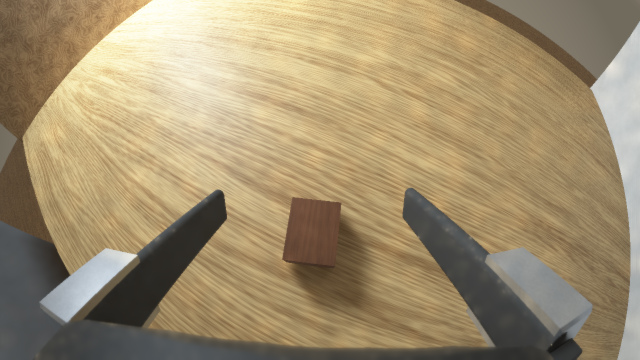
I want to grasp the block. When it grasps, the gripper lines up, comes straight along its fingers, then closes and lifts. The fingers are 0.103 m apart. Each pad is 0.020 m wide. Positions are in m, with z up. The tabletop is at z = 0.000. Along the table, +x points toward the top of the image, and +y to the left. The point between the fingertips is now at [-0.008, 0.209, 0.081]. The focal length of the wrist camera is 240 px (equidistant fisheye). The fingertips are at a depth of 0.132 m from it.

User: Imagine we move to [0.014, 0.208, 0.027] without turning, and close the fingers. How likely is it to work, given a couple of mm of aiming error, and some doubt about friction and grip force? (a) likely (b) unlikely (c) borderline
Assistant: c

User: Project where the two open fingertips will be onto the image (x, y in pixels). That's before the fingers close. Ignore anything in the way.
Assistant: [254, 201] and [380, 200]

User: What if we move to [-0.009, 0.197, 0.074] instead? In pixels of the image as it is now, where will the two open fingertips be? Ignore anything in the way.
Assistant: [248, 211] and [418, 209]

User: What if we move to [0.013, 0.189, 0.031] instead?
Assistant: [276, 201] and [404, 200]

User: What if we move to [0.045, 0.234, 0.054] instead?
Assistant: [219, 152] and [350, 149]

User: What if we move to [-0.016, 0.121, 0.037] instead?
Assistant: [365, 236] and [481, 227]

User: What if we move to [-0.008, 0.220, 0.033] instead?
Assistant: [234, 225] and [369, 225]

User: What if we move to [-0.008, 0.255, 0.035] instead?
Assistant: [195, 222] and [323, 225]
